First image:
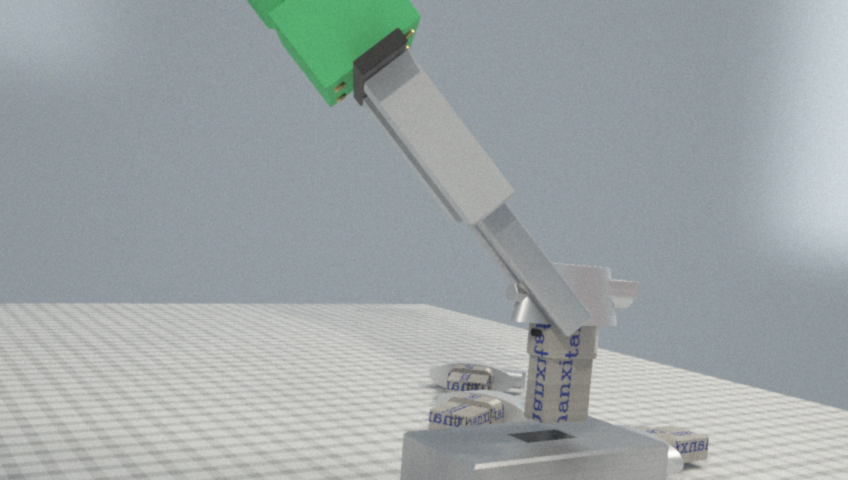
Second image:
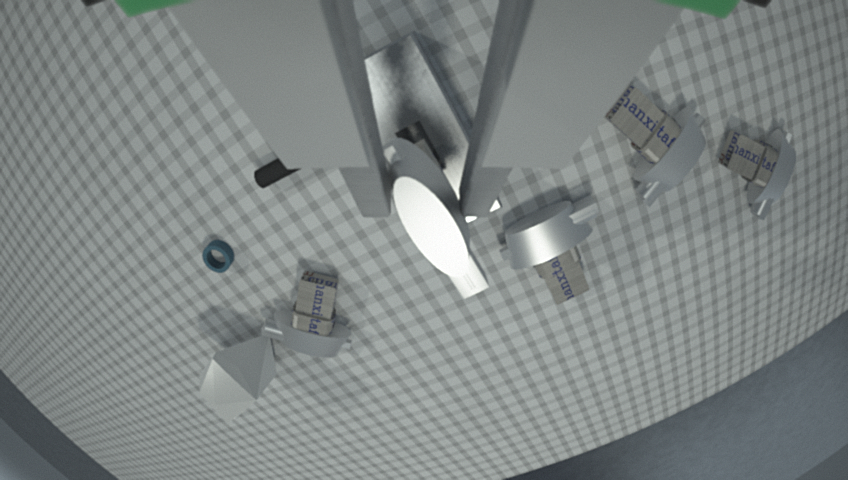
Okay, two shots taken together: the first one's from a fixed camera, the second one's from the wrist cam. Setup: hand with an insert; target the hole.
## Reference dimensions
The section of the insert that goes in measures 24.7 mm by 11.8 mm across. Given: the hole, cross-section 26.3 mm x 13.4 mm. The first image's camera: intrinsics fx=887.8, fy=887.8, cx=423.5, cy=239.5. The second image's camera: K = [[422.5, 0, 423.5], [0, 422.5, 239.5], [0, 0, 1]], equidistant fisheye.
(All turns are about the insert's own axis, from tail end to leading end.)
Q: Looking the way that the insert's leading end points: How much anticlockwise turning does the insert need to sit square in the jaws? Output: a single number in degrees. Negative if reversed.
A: -30
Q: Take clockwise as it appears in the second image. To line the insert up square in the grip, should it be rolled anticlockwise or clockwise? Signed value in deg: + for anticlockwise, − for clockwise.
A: -30
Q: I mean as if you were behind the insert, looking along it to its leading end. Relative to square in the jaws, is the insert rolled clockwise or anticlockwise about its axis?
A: Anticlockwise
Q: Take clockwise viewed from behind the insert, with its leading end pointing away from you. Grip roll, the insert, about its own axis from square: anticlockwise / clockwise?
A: Anticlockwise
